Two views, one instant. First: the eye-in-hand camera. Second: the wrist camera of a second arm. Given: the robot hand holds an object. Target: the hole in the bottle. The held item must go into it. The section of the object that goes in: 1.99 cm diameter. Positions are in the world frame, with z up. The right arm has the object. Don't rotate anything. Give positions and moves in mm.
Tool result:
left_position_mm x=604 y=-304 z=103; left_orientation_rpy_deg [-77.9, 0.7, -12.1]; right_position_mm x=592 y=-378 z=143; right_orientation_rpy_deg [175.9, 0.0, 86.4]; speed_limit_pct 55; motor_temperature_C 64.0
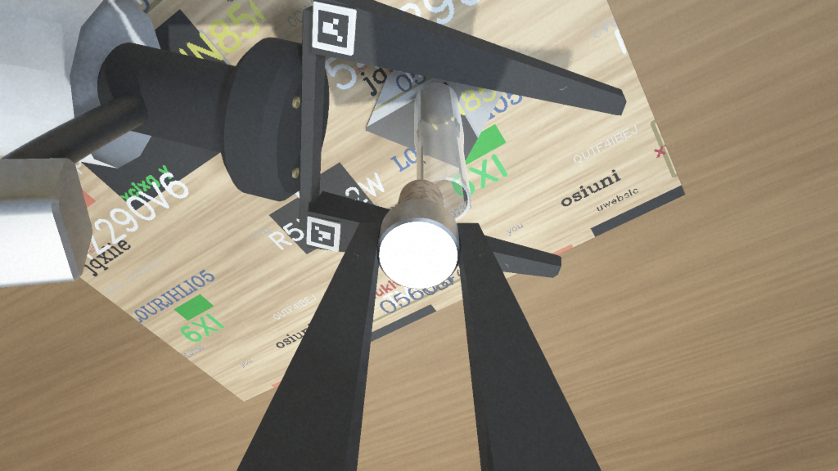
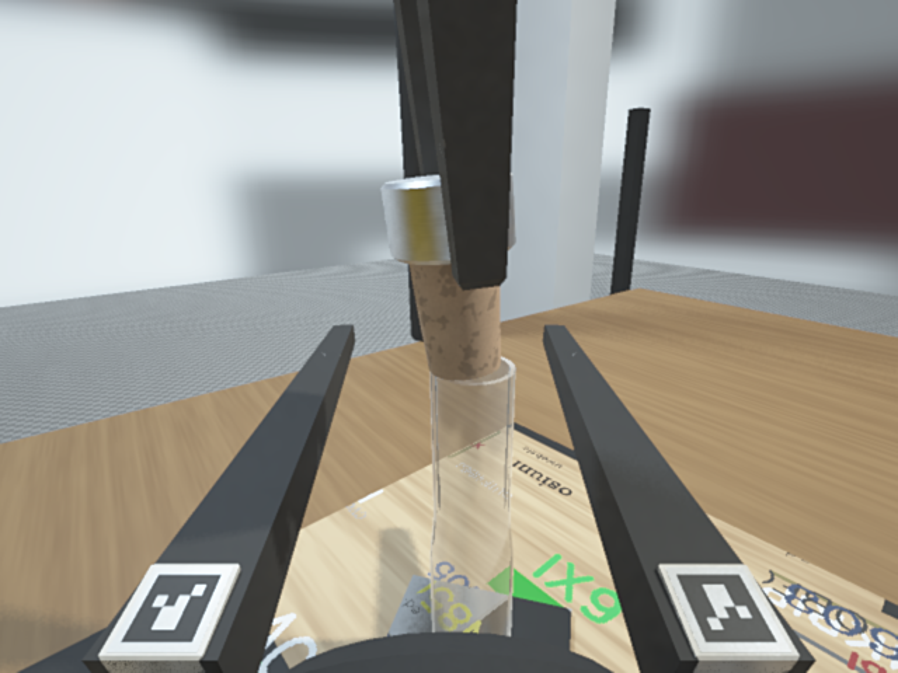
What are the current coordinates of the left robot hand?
x=604 y=-304 z=103
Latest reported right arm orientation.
[175.9, 0.0, 86.4]
